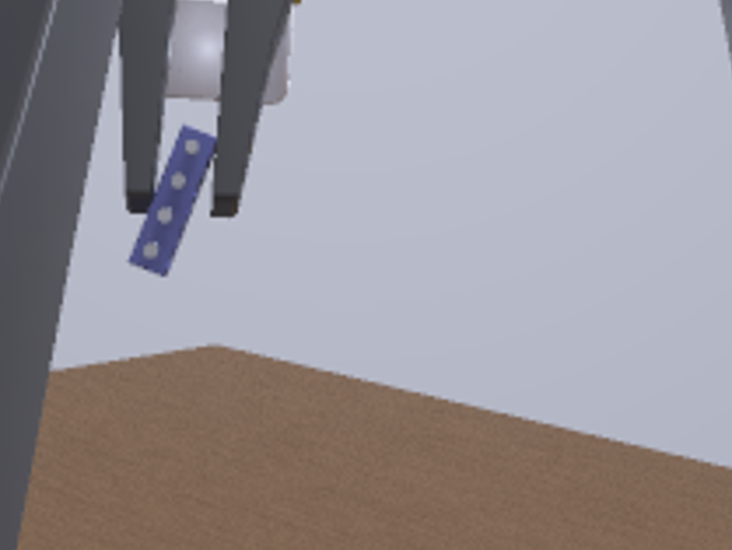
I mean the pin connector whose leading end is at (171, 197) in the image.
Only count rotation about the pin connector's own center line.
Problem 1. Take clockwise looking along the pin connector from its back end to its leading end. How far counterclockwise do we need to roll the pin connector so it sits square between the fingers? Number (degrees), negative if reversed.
-17.7
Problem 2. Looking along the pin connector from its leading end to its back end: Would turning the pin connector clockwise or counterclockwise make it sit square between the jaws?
Counterclockwise
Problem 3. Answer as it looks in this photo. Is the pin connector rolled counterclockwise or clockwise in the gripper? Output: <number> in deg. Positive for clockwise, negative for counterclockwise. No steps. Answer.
17.7
